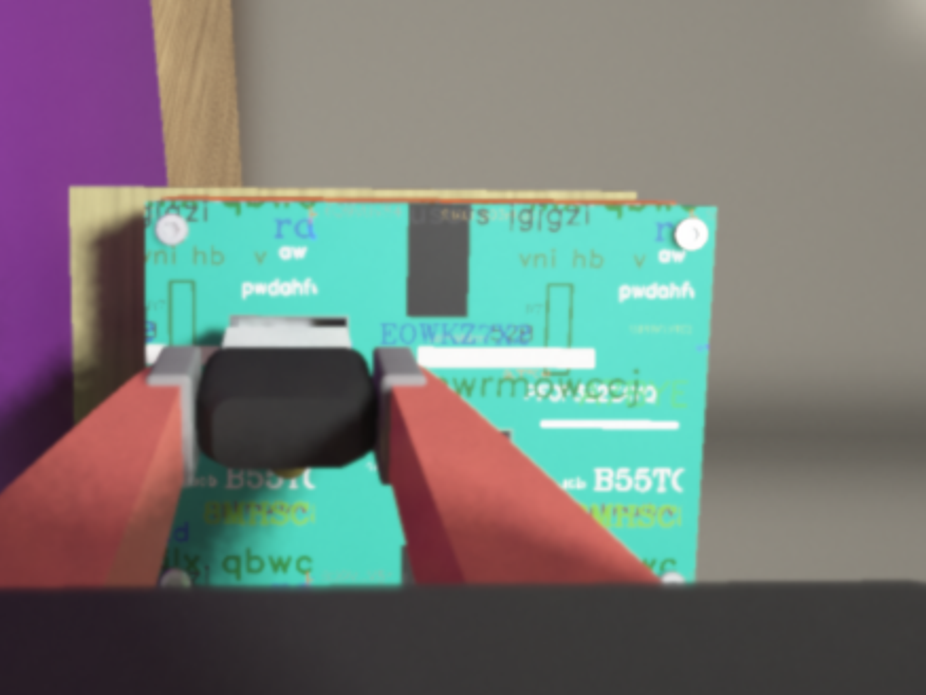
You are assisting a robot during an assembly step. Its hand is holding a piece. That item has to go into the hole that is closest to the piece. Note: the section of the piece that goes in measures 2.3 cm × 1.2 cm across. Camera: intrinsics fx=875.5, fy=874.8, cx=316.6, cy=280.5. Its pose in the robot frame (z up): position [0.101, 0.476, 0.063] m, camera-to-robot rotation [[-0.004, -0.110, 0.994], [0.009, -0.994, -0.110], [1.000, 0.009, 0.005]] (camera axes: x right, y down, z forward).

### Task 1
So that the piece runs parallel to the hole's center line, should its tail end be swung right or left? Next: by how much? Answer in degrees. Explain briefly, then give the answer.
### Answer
Tip at [286, 356]
30 mm back along its center line: [286, 412]
If it were straight, that would be at [281, 393]
The difference has a component of 5.3 px right
At about 6.22 px/mm, that's 5.3 / 6.22 = 0.9 mm
Its tail end leans asin(0.9 / 30) = 2° that way, so its tip points left
So: 2° left

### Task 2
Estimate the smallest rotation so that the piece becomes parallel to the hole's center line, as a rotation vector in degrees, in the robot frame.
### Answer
[0, -2, -6]

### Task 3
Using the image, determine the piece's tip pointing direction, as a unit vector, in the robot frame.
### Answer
[0.99, 0.11, -0.03]

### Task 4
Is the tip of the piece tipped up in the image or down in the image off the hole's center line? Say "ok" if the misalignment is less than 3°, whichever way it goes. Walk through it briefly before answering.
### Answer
Tip at [286, 356]
30 mm back along its center line: [286, 412]
If it were straight, that would be at [281, 393]
The difference has a component of 19.6 px down in the image
At about 6.08 px/mm, that's 19.6 / 6.08 = 3.2 mm
Its tail end leans asin(3.2 / 30) = 6° that way, so its tip points up in the image
So: up

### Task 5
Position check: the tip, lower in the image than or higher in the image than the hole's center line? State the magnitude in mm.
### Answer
0.0 mm
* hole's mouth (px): [289, 347]
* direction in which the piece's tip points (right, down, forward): [-0.03, -0.22, 0.98]

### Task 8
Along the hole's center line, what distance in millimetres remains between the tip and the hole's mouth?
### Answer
Unclear when looking along the axis: probably 5 to 24 mm. A look from the side would settle it.
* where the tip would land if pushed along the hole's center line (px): [288, 347]
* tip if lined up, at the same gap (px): [287, 356]
